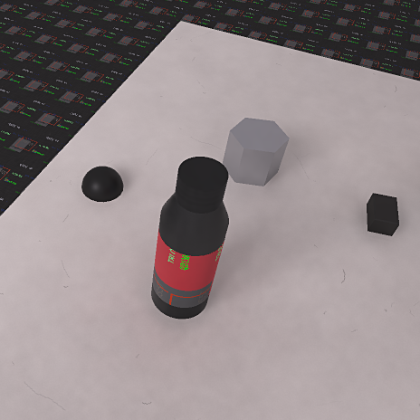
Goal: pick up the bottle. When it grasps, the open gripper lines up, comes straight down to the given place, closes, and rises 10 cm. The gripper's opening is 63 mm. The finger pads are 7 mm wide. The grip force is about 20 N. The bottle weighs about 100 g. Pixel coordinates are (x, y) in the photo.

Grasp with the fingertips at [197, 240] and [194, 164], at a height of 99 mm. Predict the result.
It's held firmly, and lifts cleanly.
